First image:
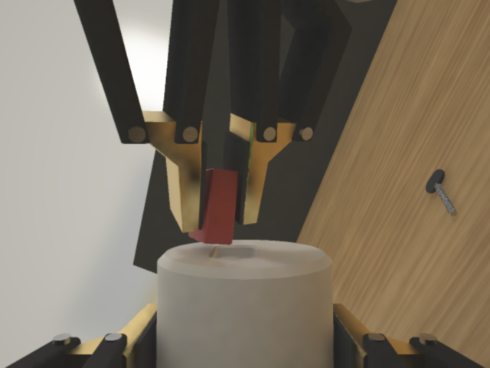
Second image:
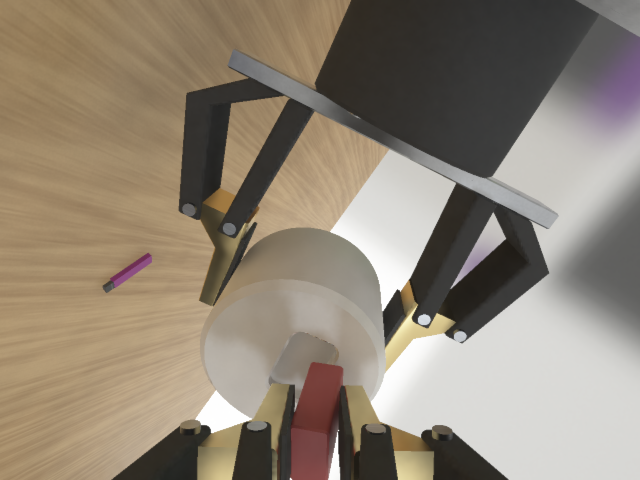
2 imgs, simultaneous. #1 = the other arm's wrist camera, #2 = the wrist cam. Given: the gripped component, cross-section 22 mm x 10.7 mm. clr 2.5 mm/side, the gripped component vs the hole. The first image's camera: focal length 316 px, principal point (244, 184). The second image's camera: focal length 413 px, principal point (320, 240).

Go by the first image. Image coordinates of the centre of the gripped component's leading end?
(208, 240)

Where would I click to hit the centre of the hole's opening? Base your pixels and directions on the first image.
(235, 250)

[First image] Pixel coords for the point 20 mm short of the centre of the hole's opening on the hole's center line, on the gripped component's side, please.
(235, 197)

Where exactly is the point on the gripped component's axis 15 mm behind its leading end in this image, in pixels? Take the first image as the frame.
(213, 200)

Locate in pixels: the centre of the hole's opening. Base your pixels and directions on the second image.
(301, 369)

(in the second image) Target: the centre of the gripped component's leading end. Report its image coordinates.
(326, 389)

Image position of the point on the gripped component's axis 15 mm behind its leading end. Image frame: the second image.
(317, 426)

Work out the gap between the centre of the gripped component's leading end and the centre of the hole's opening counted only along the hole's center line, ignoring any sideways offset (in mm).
4

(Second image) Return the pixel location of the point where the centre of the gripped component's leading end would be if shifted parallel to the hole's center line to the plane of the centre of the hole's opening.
(327, 381)

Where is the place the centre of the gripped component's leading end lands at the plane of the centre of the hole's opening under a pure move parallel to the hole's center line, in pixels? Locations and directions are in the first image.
(208, 250)

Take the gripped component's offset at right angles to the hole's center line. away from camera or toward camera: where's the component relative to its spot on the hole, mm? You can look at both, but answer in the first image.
away from camera, 1 mm

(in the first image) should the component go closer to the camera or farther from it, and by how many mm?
closer to the camera, 1 mm

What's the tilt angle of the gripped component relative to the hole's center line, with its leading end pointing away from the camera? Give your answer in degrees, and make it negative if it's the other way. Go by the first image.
-2

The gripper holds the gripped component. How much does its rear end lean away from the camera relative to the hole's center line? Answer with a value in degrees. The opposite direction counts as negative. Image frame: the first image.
+2

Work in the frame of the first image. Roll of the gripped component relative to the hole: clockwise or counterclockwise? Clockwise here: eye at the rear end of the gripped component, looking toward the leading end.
Counterclockwise

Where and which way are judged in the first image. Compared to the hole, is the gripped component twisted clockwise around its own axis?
No

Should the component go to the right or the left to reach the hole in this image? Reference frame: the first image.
The right

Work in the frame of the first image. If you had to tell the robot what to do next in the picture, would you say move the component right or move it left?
I'd say move it right.
